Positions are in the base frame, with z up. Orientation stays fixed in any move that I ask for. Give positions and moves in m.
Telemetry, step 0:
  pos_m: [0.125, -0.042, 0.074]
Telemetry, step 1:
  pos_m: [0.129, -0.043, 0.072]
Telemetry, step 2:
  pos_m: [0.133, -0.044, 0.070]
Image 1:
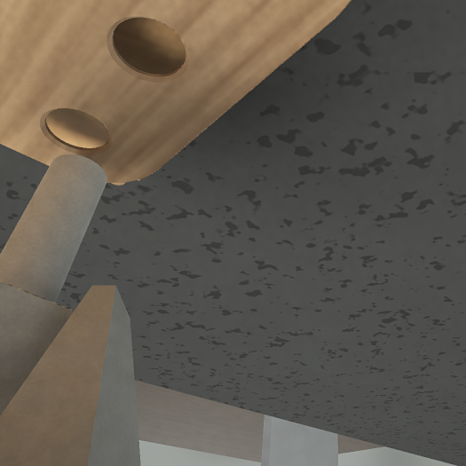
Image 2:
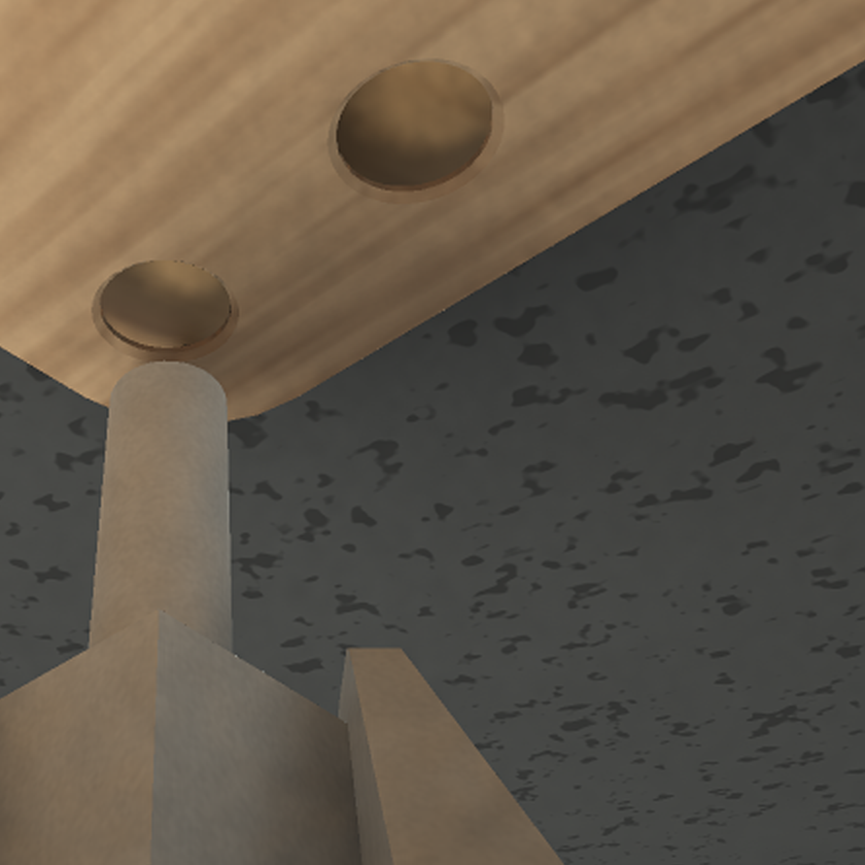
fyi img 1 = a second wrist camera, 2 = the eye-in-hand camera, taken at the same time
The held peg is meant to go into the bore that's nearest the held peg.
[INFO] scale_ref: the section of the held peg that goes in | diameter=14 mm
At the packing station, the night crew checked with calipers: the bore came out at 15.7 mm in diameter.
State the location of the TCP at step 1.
[0.129, -0.043, 0.072]
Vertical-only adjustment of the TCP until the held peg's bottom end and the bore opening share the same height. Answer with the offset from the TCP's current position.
[0.000, 0.000, -0.008]
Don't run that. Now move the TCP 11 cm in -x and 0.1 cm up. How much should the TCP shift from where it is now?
[-0.110, 0.000, 0.001]
